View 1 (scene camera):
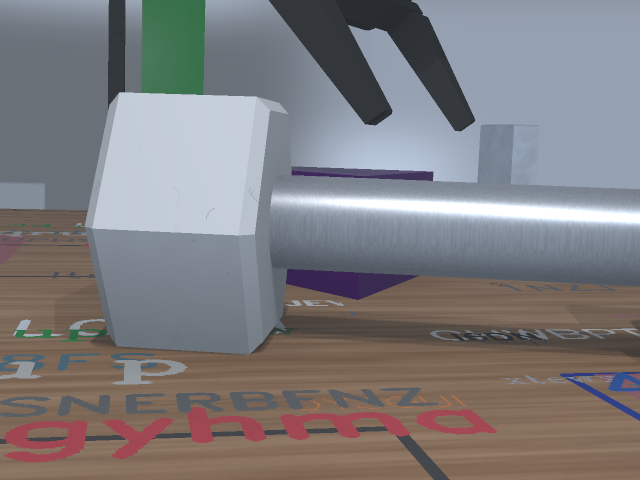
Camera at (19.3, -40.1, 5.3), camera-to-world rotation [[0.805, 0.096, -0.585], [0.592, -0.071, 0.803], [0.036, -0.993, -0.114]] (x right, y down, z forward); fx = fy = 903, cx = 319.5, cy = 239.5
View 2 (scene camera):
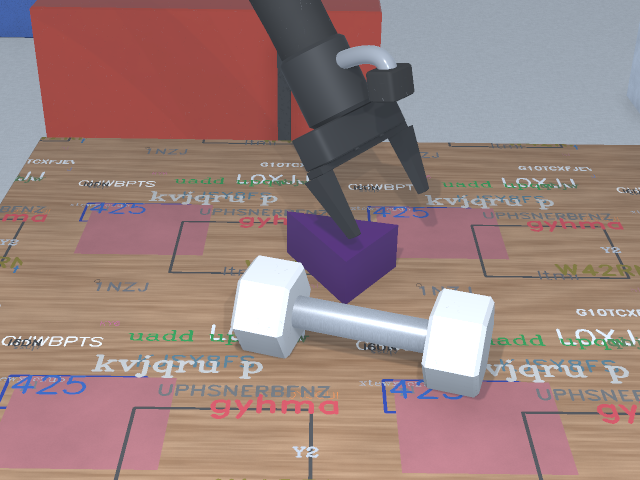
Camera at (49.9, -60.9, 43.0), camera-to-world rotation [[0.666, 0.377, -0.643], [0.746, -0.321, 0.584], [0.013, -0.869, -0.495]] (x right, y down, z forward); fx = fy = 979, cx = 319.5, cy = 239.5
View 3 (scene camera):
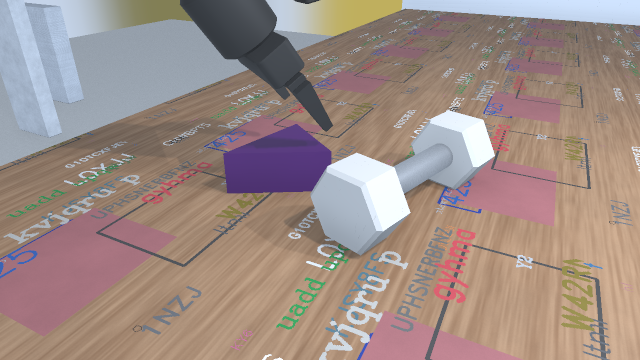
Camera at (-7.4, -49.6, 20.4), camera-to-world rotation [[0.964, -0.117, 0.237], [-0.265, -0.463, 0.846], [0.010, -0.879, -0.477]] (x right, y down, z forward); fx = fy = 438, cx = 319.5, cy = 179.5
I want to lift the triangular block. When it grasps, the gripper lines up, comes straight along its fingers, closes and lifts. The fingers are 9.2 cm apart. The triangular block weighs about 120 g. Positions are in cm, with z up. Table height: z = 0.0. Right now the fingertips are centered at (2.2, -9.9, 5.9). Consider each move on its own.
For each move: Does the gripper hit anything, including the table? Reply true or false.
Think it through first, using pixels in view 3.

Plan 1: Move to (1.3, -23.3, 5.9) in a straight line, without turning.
Path of the gripper's tip: (305, 111) to (338, 173)
Height above the table: 5.9 cm to 5.9 cm
After 6.1 cm, a finger hits the dumbbell at (343, 161).
Answer: true

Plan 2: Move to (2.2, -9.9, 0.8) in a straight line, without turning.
Path of the gripper's tip: (305, 111) to (305, 158)
Height above the table: 5.9 cm to 0.8 cm
After 1.8 cm, a finger hits the triangular block at (323, 146).
Answer: true

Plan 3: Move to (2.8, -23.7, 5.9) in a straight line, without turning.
Path of the gripper's tip: (305, 111) to (360, 174)
Height above the table: 5.9 cm to 5.9 cm
After 5.7 cm, a finger hits the dumbbell at (349, 158).
Answer: true
